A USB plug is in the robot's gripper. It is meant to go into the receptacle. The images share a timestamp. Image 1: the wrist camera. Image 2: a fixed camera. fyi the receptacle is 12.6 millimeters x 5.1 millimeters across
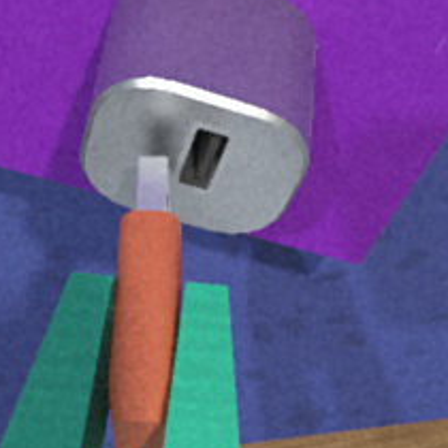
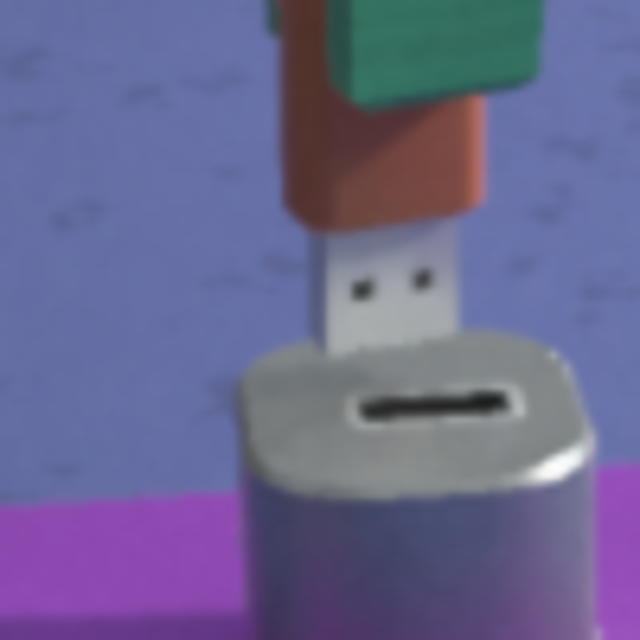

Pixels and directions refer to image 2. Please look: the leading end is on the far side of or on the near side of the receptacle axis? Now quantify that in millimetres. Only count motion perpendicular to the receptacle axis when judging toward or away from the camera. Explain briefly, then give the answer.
Image 2: leading end at [383, 335], receptacle at [434, 406]
Image 1: leading end at [154, 183], receptacle at [202, 159]
Let g be the gap along the axis, d the offset away from image 2's camera, and s the offset to the right in image 2
s ≈ -4.1 mm
In image 2 it looks 6.1 mm out along the axis: 0.92 g + 0.39 d = 6.1
In image 1 it looks -6.7 mm across the axis (right is positive): -0.97 d + 0.25 s = -6.7
Solving: g = 4.2 mm, d = 5.9 mm
=> Far side, 5.9 mm

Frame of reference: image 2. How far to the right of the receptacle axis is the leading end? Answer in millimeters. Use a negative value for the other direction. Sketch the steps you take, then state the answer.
Leading end at [383, 335], receptacle at [434, 406]
Gap along the axis ≈ 4.1 mm
Pushed straight in, it lands at [385, 381]
Its miss has a component of 48.5 px left
Scale that way ≈ 11.97 px/mm
Offset = 48.5 / 11.97 = 4.1 mm
=> -4.1

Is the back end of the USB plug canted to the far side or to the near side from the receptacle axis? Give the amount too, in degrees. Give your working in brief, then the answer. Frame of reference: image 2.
Leading end at [383, 335]
10 mm back along its center line: [382, 227]
If it were straight, that would be at [379, 223]
The difference has a component of 3.4 px to the near side
At about 4.14 px/mm, that's 3.4 / 4.14 = 0.8 mm
Its back end leans asin(0.8 / 10) = 5° that way, so its leading end points to the far side
=> Near side, 5 degrees

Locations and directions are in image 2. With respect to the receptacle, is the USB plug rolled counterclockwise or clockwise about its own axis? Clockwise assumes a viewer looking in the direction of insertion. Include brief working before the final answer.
Across its leading end, its midline runs from [316, 347] to [450, 324]
Matched to the receptacle, that would run from [312, 339] to [454, 332]
So it's rolled about 15° counterclockwise
=> Counterclockwise
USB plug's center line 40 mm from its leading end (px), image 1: [143, 408]
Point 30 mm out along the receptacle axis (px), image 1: [181, 317]
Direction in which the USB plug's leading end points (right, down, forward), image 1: [-0.03, -0.86, 0.51]
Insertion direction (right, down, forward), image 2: [0.03, 0.93, 0.36]
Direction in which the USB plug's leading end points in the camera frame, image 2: [0.00, 0.90, 0.44]
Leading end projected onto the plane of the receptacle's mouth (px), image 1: [158, 163]
